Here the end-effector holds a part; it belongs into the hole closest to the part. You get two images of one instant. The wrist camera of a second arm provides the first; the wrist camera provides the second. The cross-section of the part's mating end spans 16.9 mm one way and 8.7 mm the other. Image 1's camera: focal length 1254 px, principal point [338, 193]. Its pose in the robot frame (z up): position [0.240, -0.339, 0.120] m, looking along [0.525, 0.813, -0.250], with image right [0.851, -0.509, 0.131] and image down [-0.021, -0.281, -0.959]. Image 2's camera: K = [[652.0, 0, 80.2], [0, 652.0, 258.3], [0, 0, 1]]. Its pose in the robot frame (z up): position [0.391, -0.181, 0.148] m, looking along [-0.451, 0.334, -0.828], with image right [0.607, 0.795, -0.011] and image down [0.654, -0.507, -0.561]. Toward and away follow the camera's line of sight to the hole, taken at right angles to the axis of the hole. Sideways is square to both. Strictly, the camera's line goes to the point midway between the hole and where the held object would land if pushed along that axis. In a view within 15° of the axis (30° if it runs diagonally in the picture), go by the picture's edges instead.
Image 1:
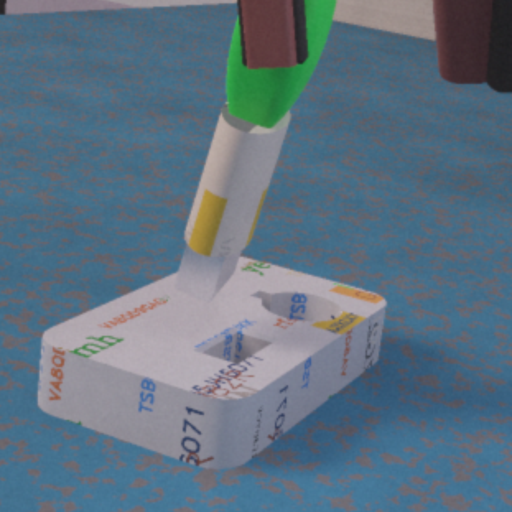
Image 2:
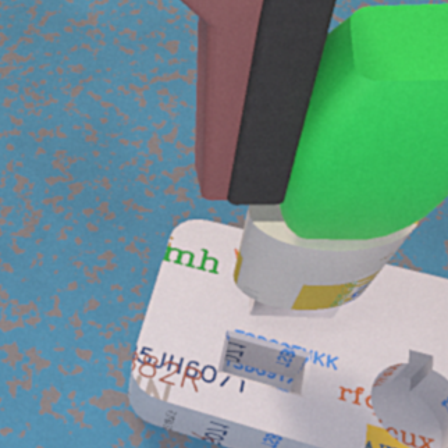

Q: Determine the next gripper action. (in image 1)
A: Tilt the part's upper end 10° left and 9° away from the camera, pivoting on its bottom. Turn it 13° clockwise, as seen from its upper end. Move the part 8.8 mm right and 5.6 mm towards the camera. Then push it straight in.
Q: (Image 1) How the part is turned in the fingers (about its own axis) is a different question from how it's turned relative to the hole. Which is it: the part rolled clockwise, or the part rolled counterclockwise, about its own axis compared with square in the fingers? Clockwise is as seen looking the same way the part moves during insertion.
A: clockwise
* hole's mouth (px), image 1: [236, 344]
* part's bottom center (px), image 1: [204, 281]
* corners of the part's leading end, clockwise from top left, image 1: [199, 261], [232, 275], [209, 303], [174, 288]
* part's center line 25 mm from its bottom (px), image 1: [235, 182]
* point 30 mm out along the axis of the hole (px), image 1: [252, 214]
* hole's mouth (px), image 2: [265, 362]
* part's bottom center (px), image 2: [289, 298]
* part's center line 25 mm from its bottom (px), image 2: [311, 252]
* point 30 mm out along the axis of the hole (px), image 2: [301, 292]
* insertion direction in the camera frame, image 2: [0.01, 0.56, 0.83]
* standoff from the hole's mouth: 11.8 mm
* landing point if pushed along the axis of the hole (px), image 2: [276, 324]
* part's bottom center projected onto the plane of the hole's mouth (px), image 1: [198, 331]
